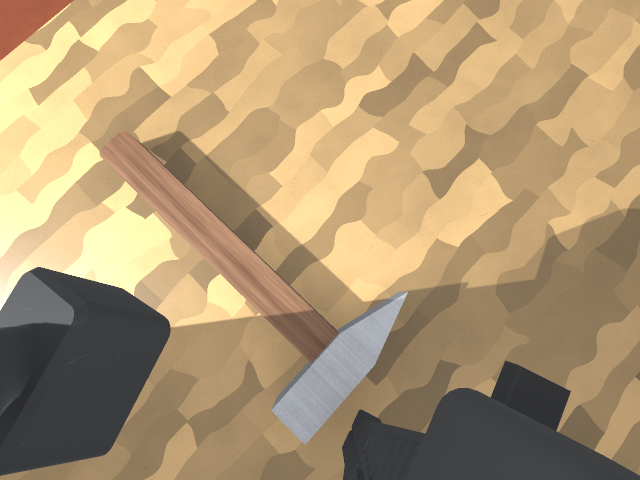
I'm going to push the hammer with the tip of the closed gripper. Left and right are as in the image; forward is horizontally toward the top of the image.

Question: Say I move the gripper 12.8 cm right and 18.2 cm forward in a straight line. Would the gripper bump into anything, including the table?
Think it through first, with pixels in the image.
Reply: Path of the gripper's tip: [361, 434] to [588, 75]
Height above the table: 1.6 cm to 1.6 cm
Nothing is in the way.
Answer: No.
